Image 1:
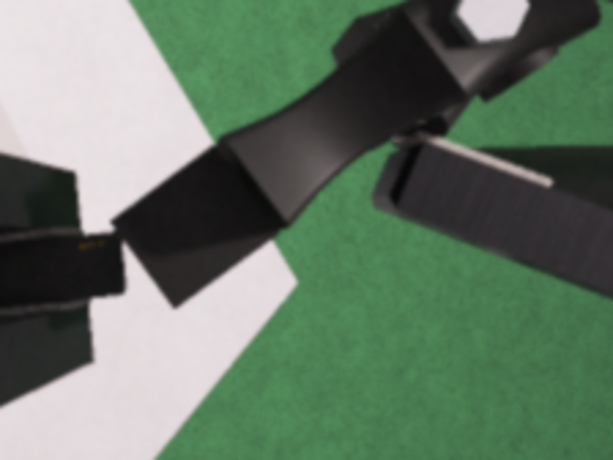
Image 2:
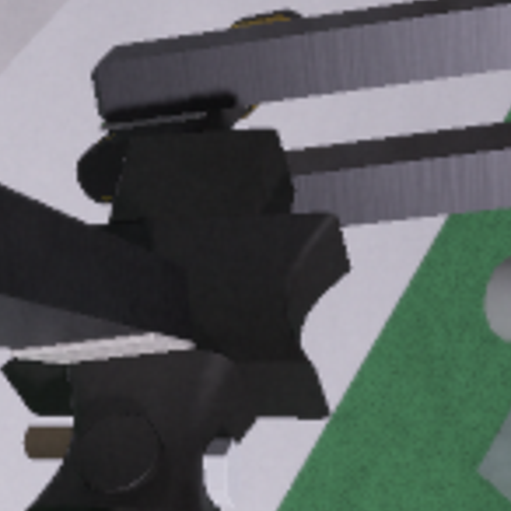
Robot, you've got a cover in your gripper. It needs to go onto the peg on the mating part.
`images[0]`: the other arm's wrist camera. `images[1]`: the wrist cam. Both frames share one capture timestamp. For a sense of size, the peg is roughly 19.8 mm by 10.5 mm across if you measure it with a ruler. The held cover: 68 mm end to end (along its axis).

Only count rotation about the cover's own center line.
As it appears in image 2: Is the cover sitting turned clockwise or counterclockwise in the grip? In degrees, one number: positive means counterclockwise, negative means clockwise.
-10.7
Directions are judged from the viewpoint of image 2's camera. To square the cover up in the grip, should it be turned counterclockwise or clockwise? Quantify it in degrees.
10.7° counterclockwise
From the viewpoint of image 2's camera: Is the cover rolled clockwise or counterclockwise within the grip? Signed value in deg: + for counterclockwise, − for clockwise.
-10.7
